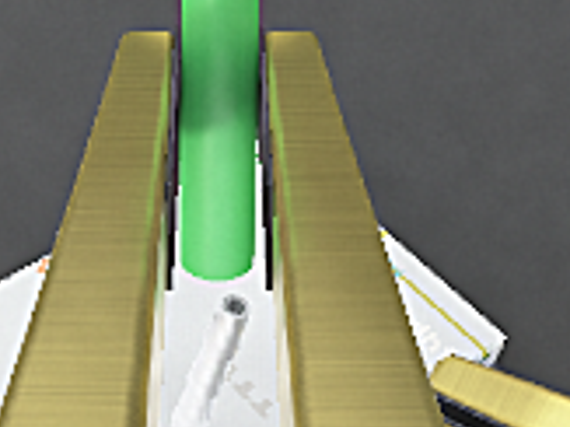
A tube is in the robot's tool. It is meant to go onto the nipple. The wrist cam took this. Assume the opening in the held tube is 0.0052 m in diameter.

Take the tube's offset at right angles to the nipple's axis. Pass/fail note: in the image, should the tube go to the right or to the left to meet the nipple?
To the right
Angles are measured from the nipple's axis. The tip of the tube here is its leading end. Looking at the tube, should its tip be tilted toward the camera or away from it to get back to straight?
away
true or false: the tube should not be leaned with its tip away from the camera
false
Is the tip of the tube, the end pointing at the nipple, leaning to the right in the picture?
Yes
